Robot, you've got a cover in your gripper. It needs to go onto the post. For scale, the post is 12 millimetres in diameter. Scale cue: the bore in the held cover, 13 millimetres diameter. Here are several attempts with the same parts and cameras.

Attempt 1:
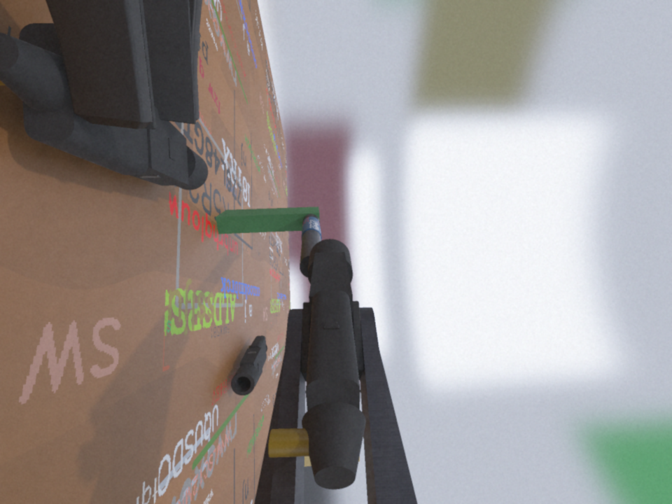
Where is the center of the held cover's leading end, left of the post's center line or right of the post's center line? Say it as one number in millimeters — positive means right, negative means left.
9.1
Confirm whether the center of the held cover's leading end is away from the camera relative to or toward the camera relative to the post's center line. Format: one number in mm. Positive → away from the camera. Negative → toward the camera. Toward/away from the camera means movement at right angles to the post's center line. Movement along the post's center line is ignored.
-5.0
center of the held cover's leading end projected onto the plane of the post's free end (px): (329, 255)
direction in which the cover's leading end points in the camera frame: [-0.02, -0.45, 0.89]

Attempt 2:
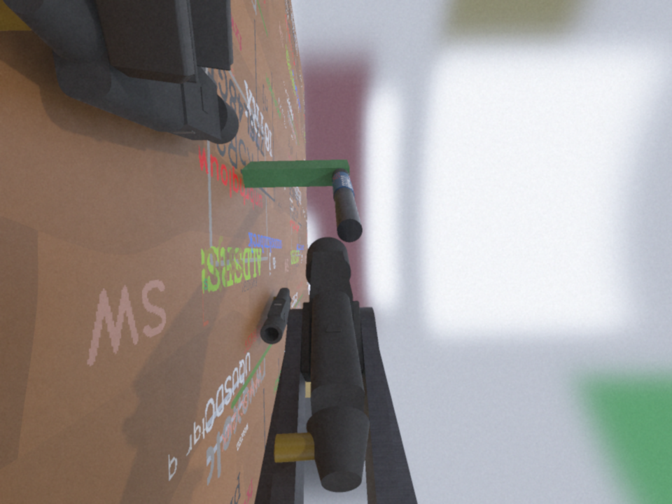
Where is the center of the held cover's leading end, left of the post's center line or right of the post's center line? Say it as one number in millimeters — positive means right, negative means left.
-11.5
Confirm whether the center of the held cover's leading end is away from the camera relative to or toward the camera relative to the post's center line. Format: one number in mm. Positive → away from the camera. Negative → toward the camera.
9.7
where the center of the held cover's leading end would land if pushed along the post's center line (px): (327, 251)
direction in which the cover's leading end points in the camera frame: [-0.05, -0.47, 0.88]

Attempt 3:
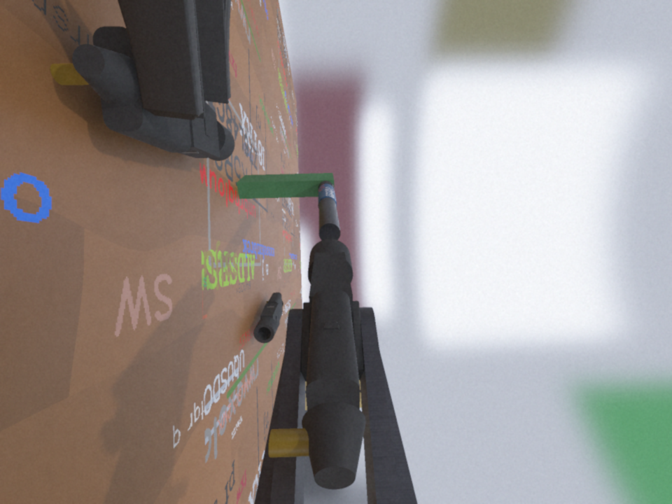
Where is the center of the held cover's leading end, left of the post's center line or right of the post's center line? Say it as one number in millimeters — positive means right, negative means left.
-0.8
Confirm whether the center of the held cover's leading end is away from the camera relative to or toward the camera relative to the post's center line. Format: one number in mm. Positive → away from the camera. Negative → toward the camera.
1.8
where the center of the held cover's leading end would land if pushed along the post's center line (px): (328, 236)
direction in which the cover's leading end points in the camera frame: [-0.02, -0.45, 0.89]
